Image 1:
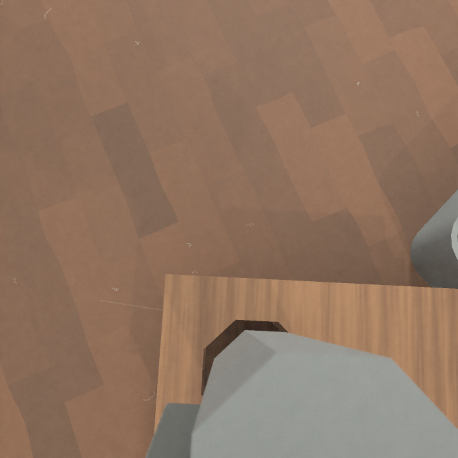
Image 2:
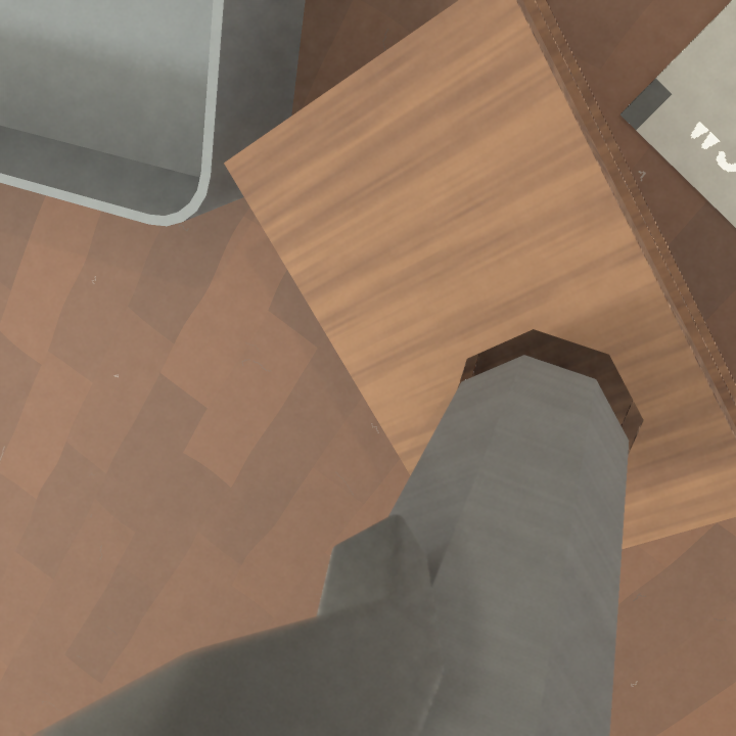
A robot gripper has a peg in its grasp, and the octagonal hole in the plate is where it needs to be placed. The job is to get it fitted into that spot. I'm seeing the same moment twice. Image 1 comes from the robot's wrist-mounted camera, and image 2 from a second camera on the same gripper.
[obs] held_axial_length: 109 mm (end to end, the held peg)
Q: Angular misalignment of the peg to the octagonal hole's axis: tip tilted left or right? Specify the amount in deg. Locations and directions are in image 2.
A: 0 degrees
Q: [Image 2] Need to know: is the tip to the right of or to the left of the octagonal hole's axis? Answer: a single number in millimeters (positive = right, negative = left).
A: -0.6
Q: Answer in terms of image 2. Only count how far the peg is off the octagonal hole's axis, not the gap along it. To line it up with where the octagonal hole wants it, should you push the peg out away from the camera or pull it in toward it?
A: Push out
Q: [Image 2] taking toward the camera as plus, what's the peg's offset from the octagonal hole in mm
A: +2.1 mm
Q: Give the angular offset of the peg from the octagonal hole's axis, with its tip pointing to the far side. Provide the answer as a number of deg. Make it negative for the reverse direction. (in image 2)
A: 0
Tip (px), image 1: x=263, y=382
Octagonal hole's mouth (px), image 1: x=255, y=374
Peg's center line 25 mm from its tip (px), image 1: x=269, y=393
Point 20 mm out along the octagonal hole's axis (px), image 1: x=259, y=381
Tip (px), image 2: x=532, y=440
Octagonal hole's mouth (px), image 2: x=541, y=420
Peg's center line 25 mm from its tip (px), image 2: x=512, y=507
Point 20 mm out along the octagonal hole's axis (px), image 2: x=527, y=465
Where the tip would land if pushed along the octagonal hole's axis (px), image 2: x=541, y=411
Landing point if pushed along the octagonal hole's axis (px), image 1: x=260, y=377
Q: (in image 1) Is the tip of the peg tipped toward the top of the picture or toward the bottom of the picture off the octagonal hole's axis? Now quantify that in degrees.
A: 0 degrees
